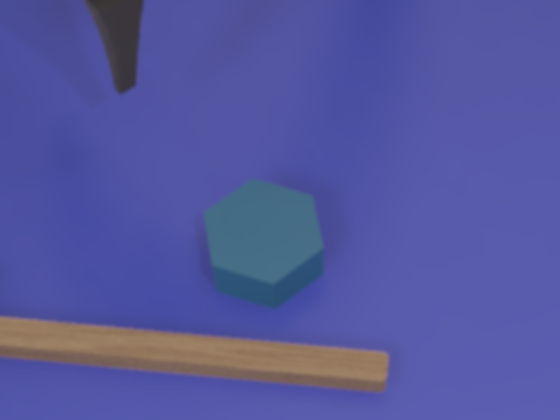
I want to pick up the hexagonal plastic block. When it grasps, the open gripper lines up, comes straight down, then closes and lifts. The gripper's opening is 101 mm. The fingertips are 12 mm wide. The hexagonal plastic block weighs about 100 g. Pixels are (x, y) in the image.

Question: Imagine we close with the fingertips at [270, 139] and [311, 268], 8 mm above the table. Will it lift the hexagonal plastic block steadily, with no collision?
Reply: No
